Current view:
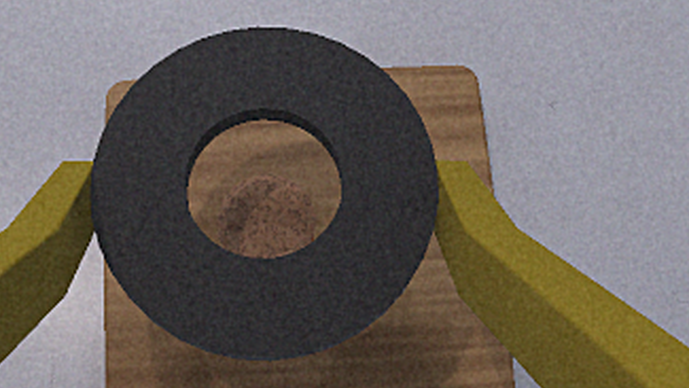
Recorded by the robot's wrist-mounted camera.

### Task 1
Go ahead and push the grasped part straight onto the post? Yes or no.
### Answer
Yes. It's lined up and straight, so slide it straight on.
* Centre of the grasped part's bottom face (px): (264, 190)
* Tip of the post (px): (266, 218)
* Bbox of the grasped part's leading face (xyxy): [97, 41, 433, 360]
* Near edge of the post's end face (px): (268, 257)
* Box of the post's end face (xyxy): [226, 181, 305, 257]
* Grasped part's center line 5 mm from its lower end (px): (263, 181)
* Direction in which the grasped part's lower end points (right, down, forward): [0.02, 0.33, 0.94]
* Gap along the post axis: 21.9 mm
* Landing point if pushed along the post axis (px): (266, 224)
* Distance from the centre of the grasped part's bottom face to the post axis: 1.1 mm
